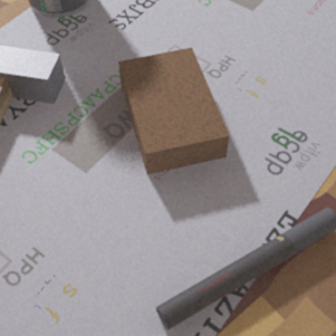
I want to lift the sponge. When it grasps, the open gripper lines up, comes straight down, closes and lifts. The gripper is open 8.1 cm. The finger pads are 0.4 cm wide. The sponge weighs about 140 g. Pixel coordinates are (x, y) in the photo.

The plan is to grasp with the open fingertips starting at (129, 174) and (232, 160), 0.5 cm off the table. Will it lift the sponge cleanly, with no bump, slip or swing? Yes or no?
No
